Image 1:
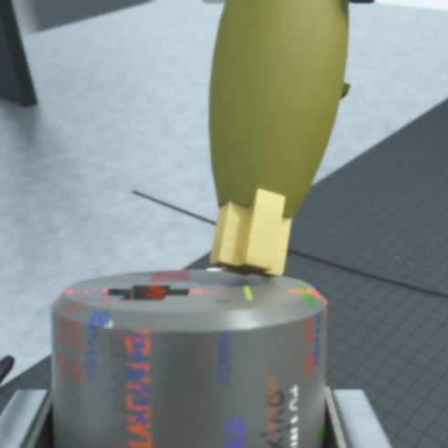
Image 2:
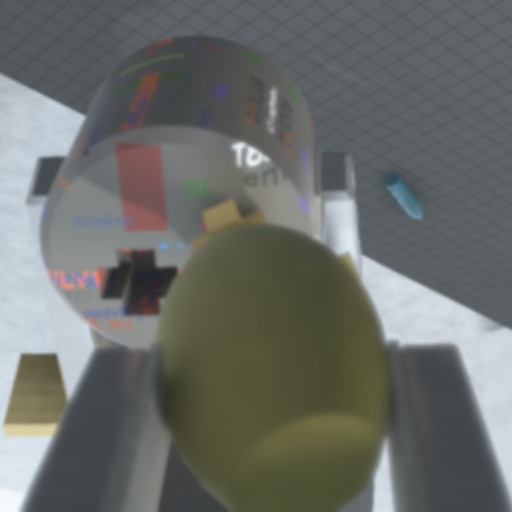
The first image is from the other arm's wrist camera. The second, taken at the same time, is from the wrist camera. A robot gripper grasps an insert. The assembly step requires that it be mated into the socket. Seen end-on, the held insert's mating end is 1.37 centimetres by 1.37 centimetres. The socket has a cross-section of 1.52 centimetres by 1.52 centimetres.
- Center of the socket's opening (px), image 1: (147, 292)
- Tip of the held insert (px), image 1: (245, 270)
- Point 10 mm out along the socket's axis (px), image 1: (146, 237)
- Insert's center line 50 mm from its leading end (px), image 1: (283, 47)
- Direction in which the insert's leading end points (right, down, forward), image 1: [-0.17, 0.96, -0.20]
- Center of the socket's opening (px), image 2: (139, 283)
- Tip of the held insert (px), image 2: (231, 238)
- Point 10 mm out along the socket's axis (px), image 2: (129, 316)
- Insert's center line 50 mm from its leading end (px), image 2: (264, 342)
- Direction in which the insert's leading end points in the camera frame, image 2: [-0.17, -0.12, 0.98]
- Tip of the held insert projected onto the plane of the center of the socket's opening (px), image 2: (232, 231)
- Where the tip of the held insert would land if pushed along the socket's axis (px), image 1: (245, 282)

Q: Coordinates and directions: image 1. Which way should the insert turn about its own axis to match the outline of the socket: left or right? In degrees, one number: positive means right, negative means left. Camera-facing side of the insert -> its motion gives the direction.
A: -19

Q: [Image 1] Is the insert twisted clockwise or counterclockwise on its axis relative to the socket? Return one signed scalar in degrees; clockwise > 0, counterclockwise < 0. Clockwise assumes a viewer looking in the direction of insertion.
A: -19

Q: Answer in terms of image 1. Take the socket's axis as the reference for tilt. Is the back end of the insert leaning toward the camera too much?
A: No

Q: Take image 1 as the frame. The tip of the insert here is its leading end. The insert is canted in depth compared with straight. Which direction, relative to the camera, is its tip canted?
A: Toward the camera

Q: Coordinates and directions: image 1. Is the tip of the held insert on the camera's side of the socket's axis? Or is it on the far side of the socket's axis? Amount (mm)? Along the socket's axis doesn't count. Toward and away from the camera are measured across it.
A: Far side, 11 mm

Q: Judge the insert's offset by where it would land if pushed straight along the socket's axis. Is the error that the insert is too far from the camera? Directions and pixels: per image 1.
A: Yes

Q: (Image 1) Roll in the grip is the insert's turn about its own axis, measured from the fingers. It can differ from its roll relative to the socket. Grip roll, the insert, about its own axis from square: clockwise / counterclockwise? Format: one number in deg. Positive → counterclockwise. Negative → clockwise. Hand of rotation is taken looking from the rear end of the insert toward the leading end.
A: 21

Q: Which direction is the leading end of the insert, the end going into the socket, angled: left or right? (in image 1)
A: left

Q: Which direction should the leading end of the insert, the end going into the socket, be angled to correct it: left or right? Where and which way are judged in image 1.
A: right
